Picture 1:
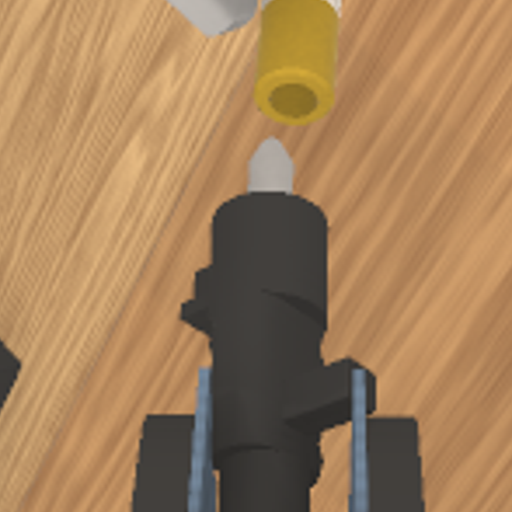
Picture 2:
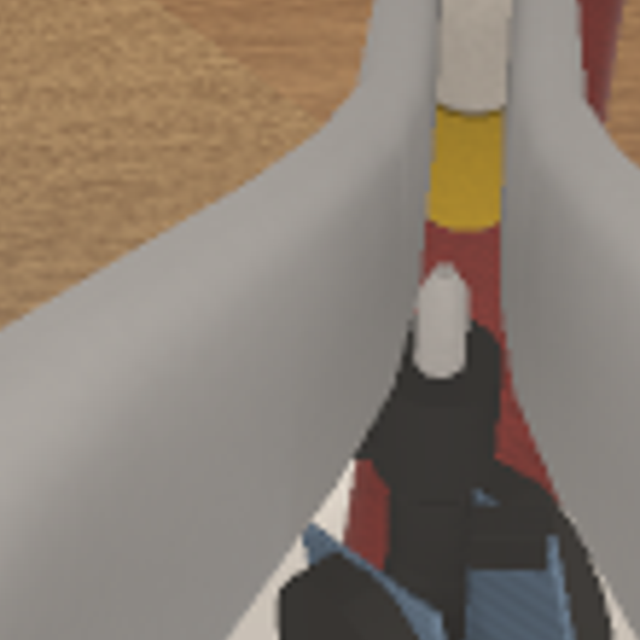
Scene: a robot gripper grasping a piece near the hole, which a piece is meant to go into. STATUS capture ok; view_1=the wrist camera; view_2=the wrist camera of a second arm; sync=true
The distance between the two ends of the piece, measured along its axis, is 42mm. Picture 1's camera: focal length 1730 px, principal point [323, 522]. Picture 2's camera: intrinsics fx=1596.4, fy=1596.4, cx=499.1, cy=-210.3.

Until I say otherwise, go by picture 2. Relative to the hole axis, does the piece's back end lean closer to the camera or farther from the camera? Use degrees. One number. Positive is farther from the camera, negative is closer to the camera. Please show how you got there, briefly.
Tip at [445, 271]
30 mm back along its center line: [425, 568]
If it were straight, that would be at [427, 596]
The difference has a component of 26.5 px farther from the camera
At about 10.32 px/mm, that's 26.5 / 10.32 = 2.6 mm
Its back end leans asin(2.6 / 30) = 5° that way, so its tip points closer to the camera
Answer: 5
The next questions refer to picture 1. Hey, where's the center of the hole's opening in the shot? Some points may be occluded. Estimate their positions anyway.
[293, 100]
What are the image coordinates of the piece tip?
[271, 143]
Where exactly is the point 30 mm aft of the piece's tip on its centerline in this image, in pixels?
[264, 466]
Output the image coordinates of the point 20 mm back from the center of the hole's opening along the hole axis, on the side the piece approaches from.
[278, 292]
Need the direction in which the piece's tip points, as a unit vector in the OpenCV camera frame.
[0.00, -0.91, 0.42]
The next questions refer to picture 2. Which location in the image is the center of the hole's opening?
[464, 205]
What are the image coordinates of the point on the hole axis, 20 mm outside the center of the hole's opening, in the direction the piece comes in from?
[451, 432]
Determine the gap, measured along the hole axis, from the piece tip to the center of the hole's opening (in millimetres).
4.9 mm
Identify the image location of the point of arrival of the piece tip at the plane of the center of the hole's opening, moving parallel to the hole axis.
[448, 212]
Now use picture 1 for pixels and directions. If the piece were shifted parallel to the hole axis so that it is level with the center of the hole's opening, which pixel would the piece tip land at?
[275, 99]
